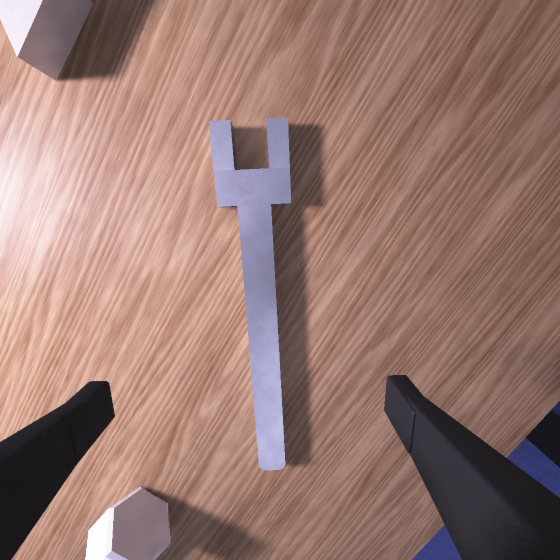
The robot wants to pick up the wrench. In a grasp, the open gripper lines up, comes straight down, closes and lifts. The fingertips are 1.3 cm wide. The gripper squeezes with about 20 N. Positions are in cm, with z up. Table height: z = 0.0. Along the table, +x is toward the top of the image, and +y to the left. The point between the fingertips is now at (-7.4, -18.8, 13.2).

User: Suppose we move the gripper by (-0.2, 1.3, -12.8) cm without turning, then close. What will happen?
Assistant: It's held firmly, and lifts cleanly.

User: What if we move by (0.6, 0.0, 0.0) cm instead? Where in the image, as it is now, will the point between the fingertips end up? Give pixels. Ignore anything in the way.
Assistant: (250, 382)

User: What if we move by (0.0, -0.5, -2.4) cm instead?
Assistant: (264, 361)
